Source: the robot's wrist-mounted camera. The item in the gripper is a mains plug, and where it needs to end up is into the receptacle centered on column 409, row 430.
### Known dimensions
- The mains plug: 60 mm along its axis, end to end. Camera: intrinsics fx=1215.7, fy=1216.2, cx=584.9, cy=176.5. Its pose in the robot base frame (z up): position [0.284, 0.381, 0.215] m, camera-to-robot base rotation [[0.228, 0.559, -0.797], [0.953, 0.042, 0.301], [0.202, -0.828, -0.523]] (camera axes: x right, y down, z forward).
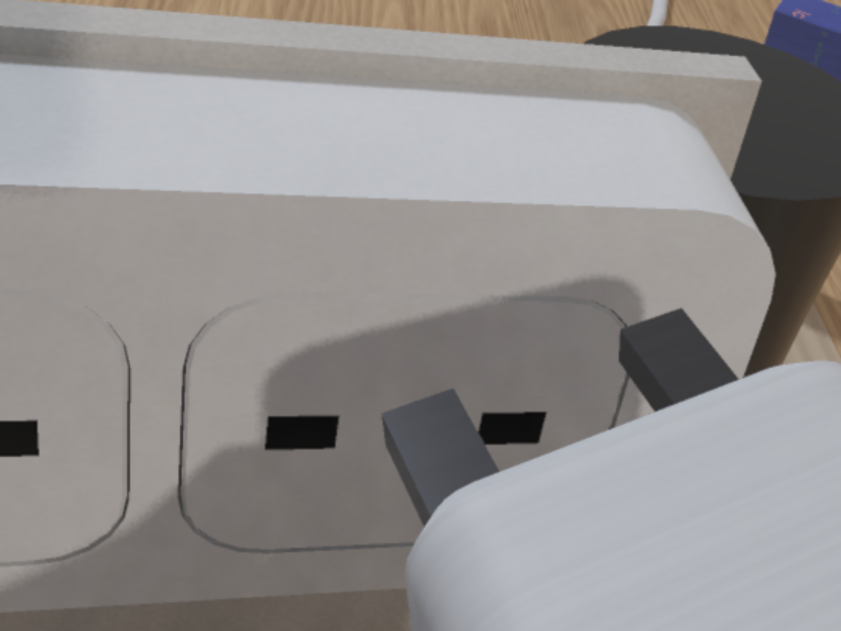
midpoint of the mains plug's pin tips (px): [536, 370]
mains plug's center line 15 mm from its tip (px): [617, 498]
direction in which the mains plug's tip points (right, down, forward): [-0.45, -0.55, 0.70]
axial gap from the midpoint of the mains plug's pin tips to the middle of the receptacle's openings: 0.015 m
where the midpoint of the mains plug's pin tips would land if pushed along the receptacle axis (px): [506, 262]
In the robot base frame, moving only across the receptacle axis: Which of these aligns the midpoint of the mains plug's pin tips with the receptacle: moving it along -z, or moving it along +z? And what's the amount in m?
0.022 m -z
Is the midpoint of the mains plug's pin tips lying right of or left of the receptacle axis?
right
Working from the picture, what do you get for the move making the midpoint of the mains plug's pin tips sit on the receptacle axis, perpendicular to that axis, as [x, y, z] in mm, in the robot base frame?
[0.0, -6.6, -22.4]
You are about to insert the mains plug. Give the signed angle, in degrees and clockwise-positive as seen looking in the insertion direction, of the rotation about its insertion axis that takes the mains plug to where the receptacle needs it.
+12°
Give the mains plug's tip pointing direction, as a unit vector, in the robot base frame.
[-0.97, -0.24, 0.00]
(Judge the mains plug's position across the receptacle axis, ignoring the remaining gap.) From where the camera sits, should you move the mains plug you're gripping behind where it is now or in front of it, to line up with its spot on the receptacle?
Behind
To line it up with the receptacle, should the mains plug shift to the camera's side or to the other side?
the other side
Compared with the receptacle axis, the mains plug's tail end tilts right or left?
right
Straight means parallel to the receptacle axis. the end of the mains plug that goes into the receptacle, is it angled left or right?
left
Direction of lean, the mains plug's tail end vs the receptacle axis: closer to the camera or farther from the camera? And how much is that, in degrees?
4 deg farther
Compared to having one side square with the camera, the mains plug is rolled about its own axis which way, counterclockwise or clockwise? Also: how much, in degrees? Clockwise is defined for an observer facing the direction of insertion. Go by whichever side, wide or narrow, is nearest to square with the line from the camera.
21 deg clockwise
